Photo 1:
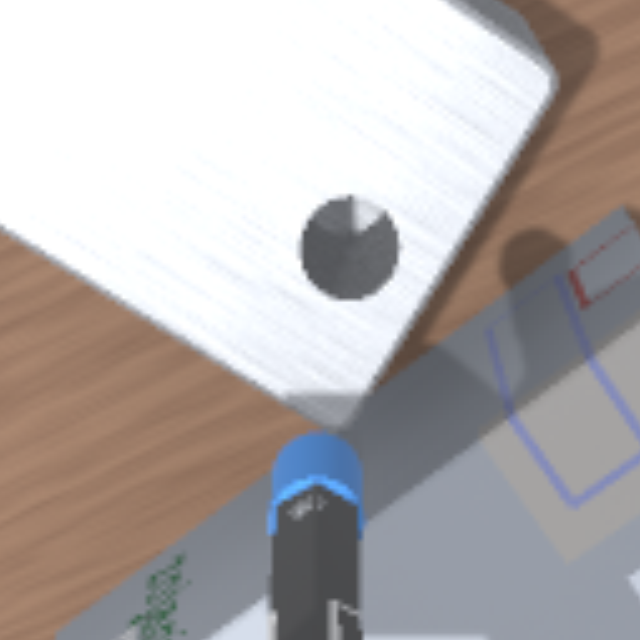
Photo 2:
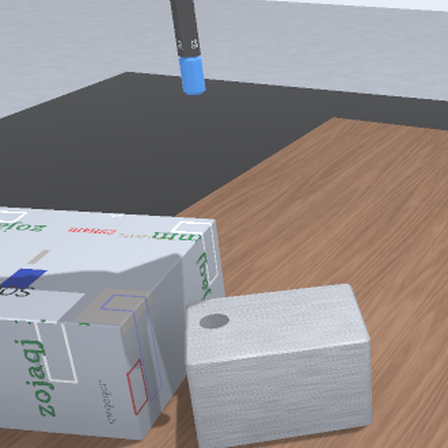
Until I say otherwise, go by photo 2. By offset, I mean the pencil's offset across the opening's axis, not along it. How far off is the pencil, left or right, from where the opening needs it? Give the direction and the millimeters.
4.0 mm right

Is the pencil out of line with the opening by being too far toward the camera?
No

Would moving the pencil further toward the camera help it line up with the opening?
Yes

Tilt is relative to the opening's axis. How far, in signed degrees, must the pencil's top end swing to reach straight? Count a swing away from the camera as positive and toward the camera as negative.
-2°
